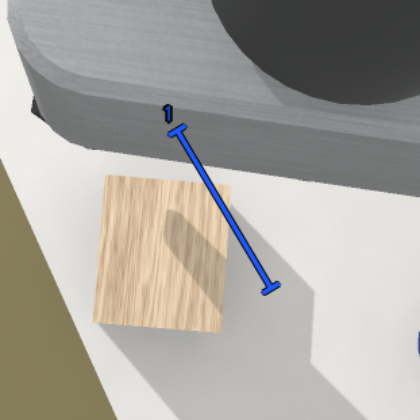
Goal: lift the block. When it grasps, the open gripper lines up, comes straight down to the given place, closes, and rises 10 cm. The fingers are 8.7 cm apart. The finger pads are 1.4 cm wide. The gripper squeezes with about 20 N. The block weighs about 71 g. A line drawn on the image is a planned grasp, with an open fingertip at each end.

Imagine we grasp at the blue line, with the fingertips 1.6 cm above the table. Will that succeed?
No.
